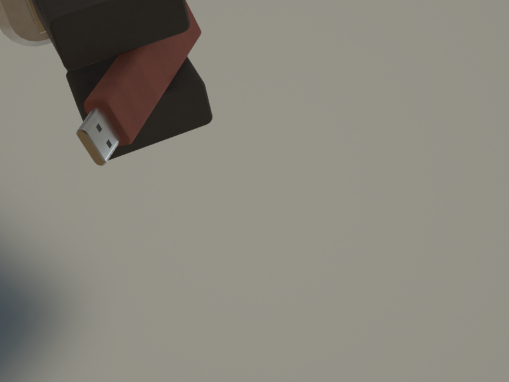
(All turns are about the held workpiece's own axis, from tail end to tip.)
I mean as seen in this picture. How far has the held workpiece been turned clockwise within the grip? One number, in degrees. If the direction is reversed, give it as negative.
-15
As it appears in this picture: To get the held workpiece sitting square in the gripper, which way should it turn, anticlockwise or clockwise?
Clockwise
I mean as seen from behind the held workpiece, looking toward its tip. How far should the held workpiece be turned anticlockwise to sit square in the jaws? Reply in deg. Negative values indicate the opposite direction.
15
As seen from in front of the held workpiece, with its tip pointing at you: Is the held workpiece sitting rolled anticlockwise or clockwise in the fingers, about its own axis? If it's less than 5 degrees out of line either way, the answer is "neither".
Anticlockwise
